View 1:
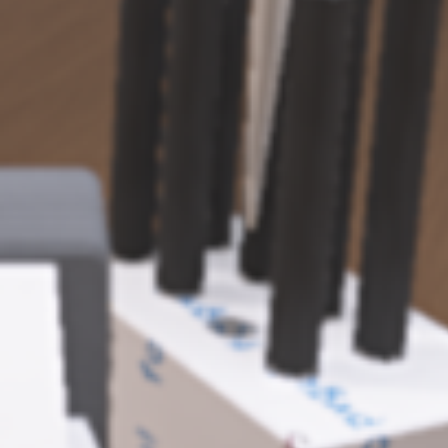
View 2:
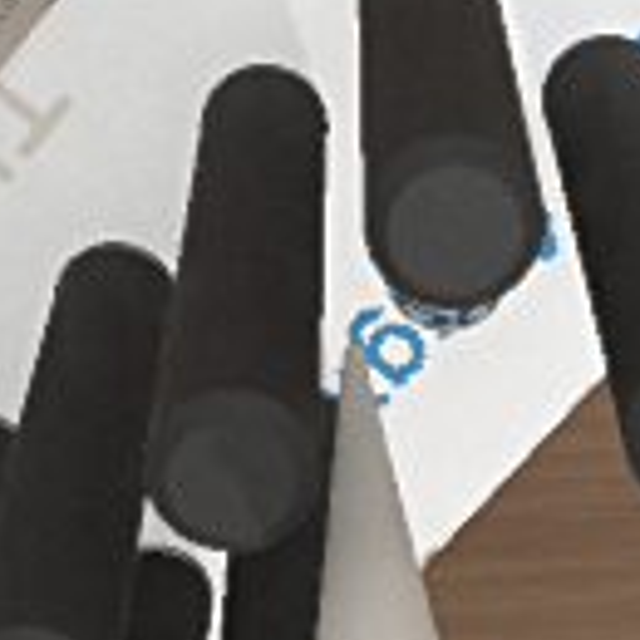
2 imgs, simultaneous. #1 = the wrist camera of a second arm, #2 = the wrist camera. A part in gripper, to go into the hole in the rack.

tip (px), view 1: (249, 226)
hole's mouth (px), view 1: (232, 327)
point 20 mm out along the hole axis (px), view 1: (242, 192)
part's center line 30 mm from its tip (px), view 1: (269, 22)
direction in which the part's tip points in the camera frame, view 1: [-0.06, 0.95, 0.30]
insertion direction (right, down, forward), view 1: [-0.04, 0.96, 0.27]
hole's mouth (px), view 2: (446, 273)
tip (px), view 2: (353, 353)
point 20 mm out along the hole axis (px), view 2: (459, 395)
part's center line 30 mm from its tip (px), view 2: (370, 568)
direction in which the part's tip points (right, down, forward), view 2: [-0.02, -0.40, 0.92]
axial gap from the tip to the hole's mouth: 1.31 cm
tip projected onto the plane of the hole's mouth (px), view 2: (353, 277)
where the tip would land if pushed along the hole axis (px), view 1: (242, 312)
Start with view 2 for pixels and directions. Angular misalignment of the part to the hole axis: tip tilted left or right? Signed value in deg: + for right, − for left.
-1
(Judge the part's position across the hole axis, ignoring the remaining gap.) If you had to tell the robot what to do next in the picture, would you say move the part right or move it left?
I'd say move it right.
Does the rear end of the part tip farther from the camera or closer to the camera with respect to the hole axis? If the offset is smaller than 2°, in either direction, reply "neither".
neither
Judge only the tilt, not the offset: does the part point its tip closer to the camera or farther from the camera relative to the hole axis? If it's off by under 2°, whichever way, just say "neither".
neither
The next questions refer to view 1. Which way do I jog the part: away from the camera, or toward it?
toward
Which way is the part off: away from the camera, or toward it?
away
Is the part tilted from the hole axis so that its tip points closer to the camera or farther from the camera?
farther
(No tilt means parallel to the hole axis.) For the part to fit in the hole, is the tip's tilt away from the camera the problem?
Yes
